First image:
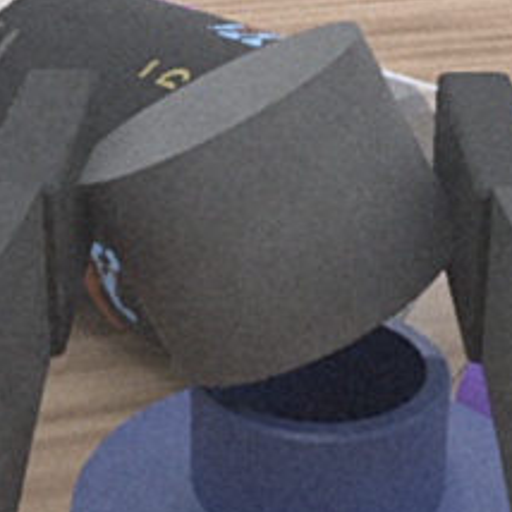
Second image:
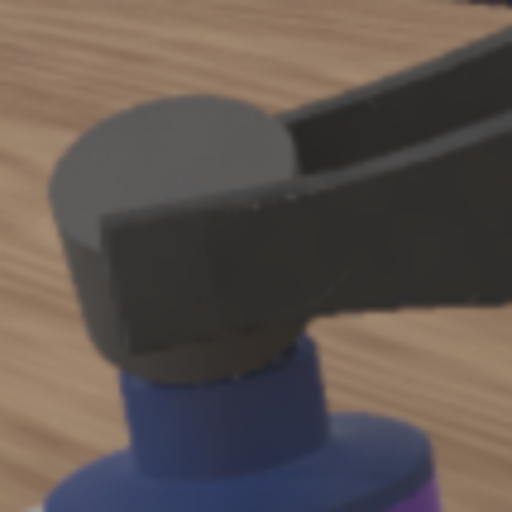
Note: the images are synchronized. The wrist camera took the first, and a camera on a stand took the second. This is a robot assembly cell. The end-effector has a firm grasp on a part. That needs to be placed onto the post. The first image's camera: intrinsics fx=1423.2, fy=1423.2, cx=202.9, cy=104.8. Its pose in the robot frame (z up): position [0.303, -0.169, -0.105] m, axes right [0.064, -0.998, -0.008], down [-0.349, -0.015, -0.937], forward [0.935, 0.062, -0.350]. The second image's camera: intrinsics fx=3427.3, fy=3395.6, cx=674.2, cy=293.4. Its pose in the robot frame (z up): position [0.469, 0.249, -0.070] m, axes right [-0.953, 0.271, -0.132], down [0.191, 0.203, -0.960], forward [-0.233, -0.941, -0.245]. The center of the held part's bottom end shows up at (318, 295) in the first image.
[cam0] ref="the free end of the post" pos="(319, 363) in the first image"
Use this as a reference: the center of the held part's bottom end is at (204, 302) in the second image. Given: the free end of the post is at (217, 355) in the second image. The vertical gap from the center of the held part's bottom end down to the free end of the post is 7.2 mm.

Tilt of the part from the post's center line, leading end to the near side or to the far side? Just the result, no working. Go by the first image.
near side
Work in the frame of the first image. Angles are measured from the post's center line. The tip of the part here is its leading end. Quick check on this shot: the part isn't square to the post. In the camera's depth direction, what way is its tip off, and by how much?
Toward the camera, 6°
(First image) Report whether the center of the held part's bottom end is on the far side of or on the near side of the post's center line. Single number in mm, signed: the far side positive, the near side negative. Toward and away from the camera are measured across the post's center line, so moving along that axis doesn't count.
0.4
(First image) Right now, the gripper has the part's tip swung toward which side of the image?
Right
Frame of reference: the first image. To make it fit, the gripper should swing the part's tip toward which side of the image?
Left
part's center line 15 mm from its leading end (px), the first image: (245, 160)
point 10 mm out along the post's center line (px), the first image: (321, 271)
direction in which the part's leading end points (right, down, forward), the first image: [0.47, 0.87, 0.18]
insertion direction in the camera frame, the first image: [0.01, 0.94, 0.35]
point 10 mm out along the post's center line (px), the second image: (203, 280)
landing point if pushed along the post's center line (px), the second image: (214, 356)
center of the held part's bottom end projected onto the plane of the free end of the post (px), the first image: (316, 361)
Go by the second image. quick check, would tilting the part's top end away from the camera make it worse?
no
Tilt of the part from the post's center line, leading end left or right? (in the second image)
right
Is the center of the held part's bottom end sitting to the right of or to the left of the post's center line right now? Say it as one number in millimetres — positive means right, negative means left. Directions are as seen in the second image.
-0.4
